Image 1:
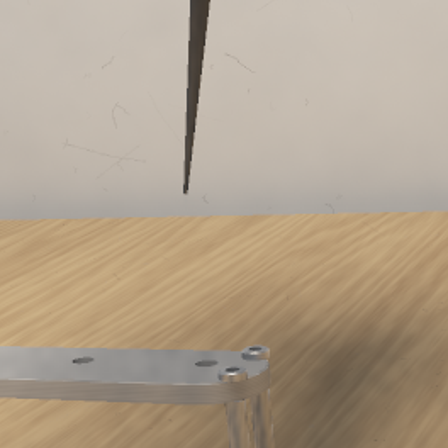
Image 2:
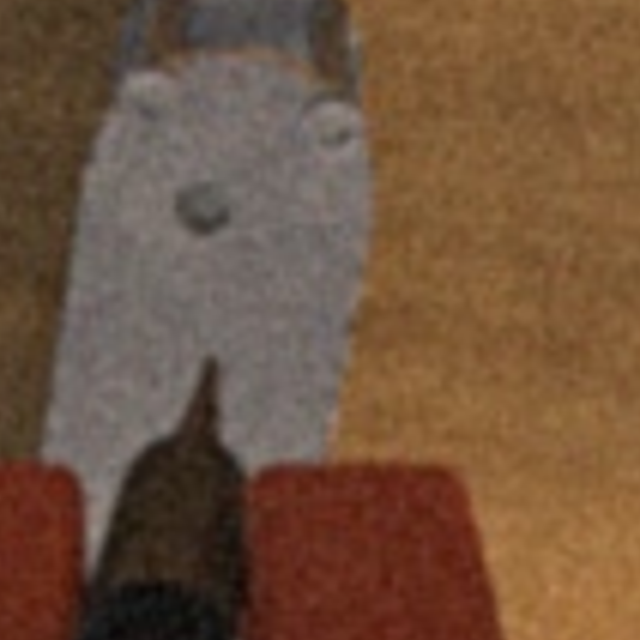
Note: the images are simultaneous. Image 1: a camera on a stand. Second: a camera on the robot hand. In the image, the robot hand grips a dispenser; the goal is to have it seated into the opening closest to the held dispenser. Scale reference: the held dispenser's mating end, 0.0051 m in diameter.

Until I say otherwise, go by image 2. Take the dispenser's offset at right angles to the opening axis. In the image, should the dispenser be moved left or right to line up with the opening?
Left
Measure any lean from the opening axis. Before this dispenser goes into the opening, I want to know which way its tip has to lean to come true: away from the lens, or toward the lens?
Toward the lens
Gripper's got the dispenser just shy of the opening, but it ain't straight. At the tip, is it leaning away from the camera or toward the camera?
Away
